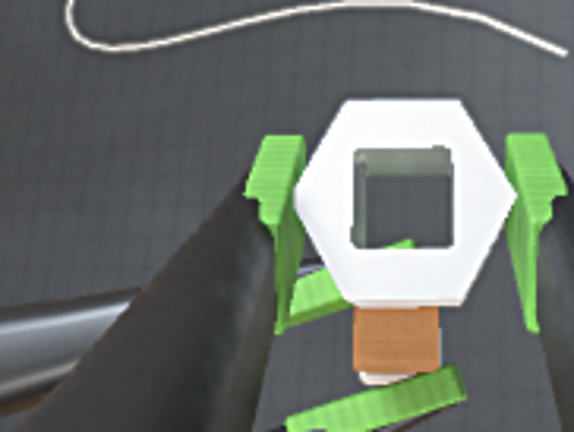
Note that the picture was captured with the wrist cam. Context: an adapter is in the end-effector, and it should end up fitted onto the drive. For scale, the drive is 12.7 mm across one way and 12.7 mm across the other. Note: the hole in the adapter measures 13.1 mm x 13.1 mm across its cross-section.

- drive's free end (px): (396, 327)
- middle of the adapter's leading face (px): (409, 219)
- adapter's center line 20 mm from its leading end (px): (403, 199)
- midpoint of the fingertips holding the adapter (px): (405, 182)
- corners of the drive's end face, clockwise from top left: (354, 284), (437, 284), (438, 371), (353, 371)
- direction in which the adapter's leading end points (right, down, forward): [0.05, 0.31, 0.95]
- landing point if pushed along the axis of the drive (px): (409, 227)
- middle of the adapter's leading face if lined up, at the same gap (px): (395, 324)
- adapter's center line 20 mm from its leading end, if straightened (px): (410, 195)
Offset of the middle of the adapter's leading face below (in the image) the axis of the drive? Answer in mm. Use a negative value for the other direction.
-15
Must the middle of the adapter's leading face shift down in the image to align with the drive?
yes
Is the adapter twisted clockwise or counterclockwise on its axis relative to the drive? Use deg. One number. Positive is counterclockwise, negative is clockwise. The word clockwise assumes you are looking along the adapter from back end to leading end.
0
